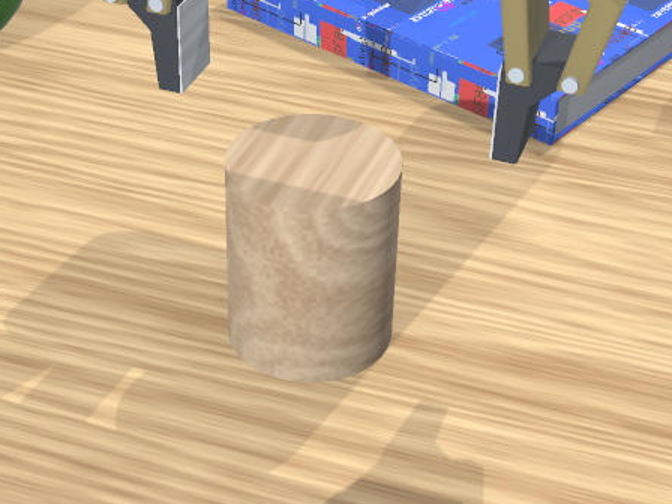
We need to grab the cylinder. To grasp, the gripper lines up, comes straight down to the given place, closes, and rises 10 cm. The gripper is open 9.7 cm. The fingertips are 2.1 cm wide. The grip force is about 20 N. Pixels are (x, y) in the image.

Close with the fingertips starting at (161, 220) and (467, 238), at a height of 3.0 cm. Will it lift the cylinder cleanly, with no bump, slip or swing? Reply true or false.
true
